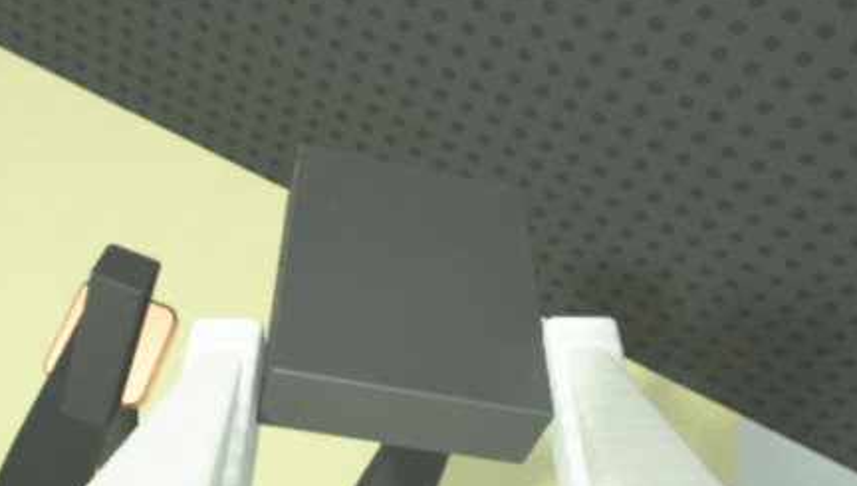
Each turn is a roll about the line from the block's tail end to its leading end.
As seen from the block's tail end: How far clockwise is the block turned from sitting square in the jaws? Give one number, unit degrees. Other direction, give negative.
16

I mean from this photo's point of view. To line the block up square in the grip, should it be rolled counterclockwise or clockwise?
Counterclockwise

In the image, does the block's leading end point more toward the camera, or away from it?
Away
